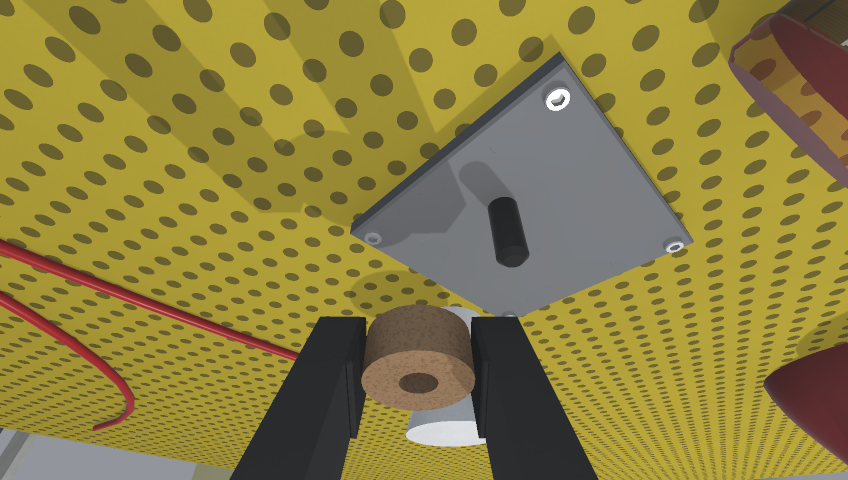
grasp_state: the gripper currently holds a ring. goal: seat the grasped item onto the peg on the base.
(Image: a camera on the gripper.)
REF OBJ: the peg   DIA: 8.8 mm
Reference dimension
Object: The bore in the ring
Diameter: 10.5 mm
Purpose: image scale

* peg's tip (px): x=513, y=261
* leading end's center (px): x=418, y=337
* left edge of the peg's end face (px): x=503, y=262
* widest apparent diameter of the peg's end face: 21 px
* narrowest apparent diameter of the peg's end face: 12 px
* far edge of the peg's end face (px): x=513, y=267
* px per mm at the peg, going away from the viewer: 2.3
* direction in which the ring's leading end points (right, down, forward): [-0.01, -0.63, 0.77]
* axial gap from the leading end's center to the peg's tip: 0.93 cm
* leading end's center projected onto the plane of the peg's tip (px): x=418, y=309
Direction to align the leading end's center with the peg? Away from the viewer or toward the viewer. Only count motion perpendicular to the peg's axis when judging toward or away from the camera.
toward
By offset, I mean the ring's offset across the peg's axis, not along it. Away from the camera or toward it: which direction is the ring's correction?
Toward the camera.
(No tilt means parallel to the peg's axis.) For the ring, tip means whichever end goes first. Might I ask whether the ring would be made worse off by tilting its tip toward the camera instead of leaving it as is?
No
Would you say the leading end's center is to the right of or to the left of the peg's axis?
left
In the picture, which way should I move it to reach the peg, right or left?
right
